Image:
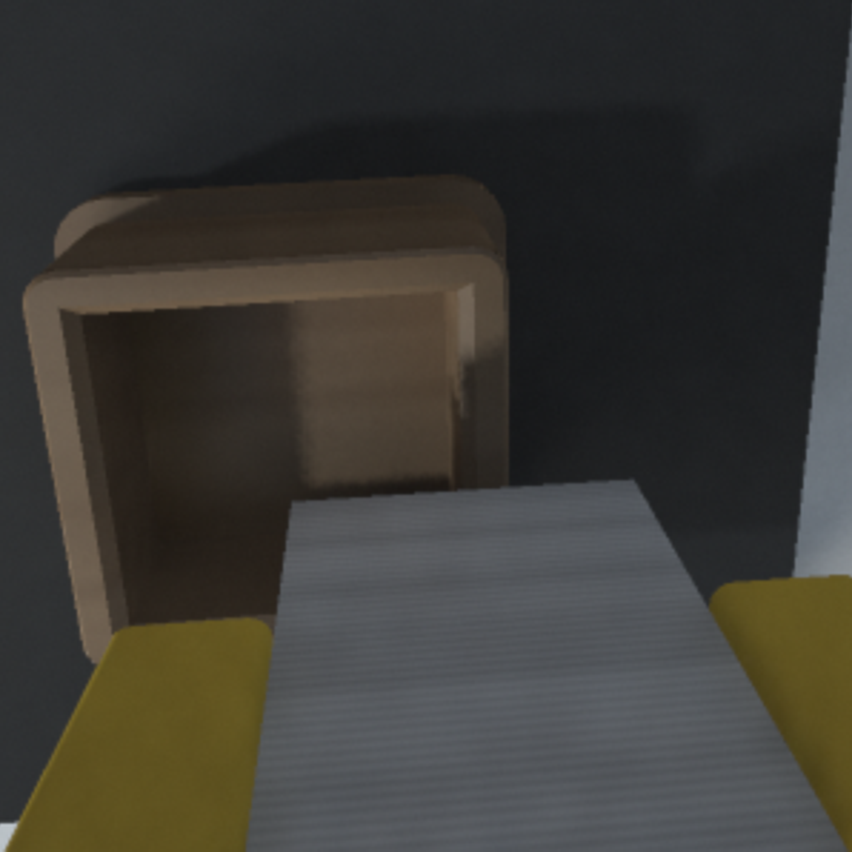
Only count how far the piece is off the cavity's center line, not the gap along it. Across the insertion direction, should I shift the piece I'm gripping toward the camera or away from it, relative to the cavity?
I should shift it toward the camera.
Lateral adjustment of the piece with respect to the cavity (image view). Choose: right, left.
Left
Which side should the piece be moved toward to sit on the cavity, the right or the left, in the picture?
left
